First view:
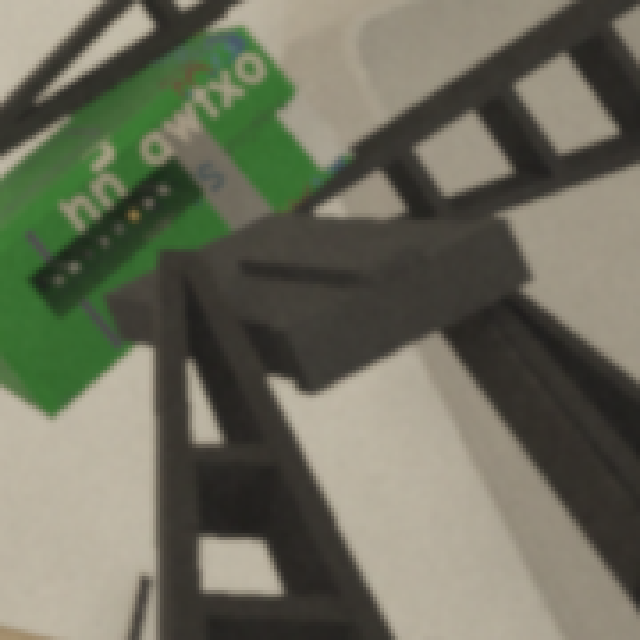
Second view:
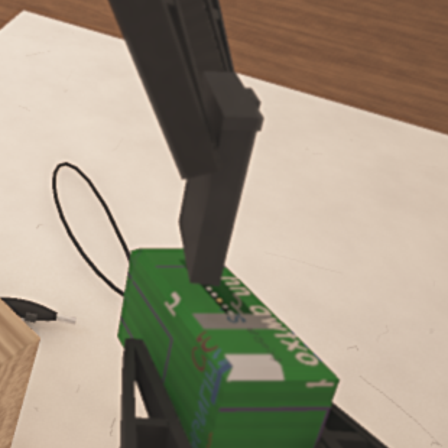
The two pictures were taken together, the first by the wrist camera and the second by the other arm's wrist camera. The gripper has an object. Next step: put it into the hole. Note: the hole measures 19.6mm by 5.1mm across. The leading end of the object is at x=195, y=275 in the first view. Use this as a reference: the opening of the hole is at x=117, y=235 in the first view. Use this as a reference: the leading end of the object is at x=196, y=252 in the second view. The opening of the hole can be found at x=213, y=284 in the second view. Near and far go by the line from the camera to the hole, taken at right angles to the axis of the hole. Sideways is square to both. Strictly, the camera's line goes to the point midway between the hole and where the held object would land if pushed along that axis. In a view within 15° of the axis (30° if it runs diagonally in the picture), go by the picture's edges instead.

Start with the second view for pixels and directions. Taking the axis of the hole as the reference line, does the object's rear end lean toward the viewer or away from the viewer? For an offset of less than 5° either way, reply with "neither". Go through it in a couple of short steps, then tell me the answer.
Tip at x=196, y=252
20 mm back along its center line: x=218, y=149
If it were straight, that would be at x=220, y=143
The difference has a component of 4.6 px toward the viewer
At about 1.6 px/mm, that's 4.6 / 1.6 = 2.9 mm
Its rear end leans asin(2.9 / 20) = 8° that way, so its tip points away from the viewer
=> toward
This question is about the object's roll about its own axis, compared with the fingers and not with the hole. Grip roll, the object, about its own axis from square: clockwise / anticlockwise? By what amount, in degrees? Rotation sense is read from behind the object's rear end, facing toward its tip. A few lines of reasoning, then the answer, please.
Across its tip, its midline runs from x=183, y=251 to x=210, y=254
Square in the fingers, that would run from x=183, y=248 to x=210, y=257
So it's rolled about 24° anticlockwise
=> 24° anticlockwise
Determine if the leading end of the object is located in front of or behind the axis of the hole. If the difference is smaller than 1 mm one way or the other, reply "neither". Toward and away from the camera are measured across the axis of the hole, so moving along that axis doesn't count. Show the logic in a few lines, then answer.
The second view: tip at x=196, y=252, hole at x=213, y=284
The first view: tip at x=195, y=275, hole at x=117, y=235
Let g be the gap along the axis, d the offset away from the second view's camera, and s the offset to the right in the second view
s ≈ -3.8 mm
In the second view it looks 4.7 mm out along the axis: 0.89 g + 0.45 d + 0.01 s = 4.7
In the first view it looks 7.3 mm out along the axis: 0.34 g - 0.89 d - 0.31 s = 7.3
Solving: g = 7.4 mm, d = -4.1 mm
=> in front
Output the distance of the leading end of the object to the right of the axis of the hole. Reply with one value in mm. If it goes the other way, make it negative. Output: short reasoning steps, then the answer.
Tip at x=196, y=252, hole at x=213, y=284
Gap along the axis ≈ 7.4 mm
Pushed straight in, it lands at x=188, y=289
Its miss has a component of 22.9 px to the left
Scale that way ≈ 6.05 px/mm
Offset = 22.9 / 6.05 = 3.8 mm
=> -3.8
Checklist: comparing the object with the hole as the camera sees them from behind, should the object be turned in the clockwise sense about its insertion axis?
No
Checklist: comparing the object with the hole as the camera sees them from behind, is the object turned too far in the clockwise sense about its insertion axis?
Yes
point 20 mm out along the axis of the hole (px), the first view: x=200, y=251
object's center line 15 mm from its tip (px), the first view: x=292, y=288
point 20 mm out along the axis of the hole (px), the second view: x=236, y=182
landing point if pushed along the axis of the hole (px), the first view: x=164, y=268
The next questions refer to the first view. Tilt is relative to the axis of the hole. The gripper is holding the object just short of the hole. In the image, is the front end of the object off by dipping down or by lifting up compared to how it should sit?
down
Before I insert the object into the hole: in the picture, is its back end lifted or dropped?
Lifted
